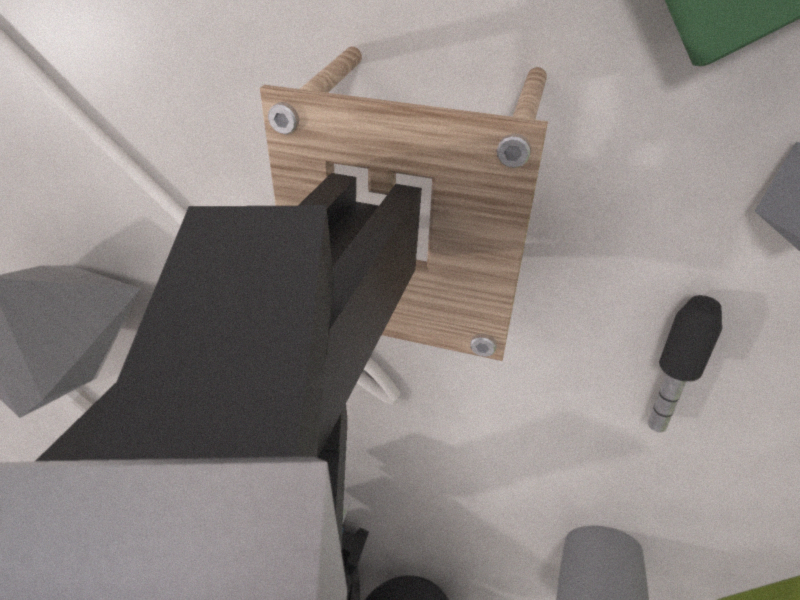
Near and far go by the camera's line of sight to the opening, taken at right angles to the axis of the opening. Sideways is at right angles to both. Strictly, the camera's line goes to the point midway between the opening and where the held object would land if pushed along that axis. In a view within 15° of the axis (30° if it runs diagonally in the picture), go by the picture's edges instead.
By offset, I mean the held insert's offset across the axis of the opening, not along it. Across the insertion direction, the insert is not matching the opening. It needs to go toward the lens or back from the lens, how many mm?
Back from the lens, 1 mm.
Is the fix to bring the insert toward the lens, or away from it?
Away from the lens, 1 mm.
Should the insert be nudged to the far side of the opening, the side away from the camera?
Yes
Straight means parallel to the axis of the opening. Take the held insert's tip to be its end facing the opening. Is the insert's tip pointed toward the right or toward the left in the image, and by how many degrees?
Toward the right, 3°
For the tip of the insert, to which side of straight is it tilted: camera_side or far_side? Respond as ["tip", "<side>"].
["tip", "far_side"]
